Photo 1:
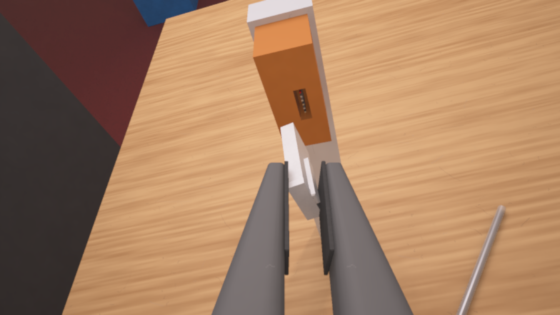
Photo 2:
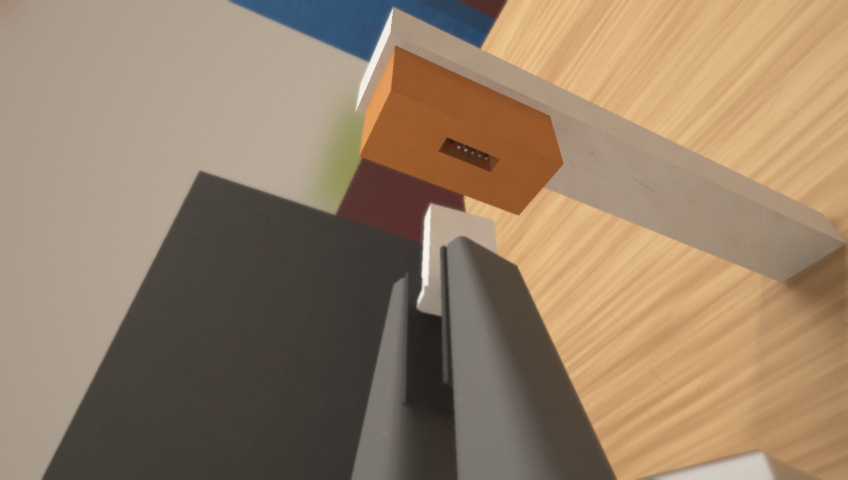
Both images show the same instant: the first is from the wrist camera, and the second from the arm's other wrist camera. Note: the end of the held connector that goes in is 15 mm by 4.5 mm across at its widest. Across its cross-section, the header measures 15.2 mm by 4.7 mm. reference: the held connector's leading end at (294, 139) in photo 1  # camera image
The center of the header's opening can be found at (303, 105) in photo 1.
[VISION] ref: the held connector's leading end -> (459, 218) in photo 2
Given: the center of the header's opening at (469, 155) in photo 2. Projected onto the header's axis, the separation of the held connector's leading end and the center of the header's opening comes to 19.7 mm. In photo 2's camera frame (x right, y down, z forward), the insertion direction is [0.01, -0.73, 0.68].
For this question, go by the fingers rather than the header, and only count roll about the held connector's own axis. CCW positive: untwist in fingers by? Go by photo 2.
-23°
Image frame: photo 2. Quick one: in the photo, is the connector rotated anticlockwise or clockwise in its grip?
It's rotated anticlockwise in its grip.
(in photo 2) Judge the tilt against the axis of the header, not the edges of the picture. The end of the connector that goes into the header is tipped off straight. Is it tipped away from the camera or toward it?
away
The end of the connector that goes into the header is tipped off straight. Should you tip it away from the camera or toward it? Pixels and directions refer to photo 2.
toward
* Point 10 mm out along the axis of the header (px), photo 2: (471, 181)
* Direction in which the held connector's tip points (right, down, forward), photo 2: [0.03, -0.66, 0.75]
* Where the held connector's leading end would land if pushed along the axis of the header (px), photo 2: (456, 163)
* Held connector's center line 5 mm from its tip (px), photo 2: (459, 232)
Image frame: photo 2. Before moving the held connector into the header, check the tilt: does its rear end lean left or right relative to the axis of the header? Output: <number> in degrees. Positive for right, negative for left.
-1
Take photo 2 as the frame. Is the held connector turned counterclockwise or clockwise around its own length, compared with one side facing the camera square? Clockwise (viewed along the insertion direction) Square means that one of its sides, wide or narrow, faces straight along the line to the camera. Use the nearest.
Clockwise
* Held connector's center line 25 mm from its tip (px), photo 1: (304, 195)
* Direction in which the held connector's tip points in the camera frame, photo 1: [-0.09, -0.68, 0.73]
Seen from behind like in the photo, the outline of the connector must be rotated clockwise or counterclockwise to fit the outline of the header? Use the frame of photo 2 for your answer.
clockwise
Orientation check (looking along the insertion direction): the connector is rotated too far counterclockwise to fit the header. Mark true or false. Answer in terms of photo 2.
True
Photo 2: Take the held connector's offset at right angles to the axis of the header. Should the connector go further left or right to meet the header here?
right
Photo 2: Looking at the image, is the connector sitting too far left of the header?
Yes
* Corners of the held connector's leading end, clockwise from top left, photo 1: (280, 126), (292, 122), (308, 151), (296, 156)
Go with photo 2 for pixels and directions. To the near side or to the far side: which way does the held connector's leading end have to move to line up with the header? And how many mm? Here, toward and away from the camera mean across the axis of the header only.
Near side, 2.4 mm
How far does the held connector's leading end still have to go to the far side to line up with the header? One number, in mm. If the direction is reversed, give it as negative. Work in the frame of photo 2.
-2.4
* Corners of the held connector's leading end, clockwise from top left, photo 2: (430, 202), (493, 219), (486, 233), (424, 217)
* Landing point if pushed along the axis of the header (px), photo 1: (292, 103)
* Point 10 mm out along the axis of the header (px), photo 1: (304, 122)
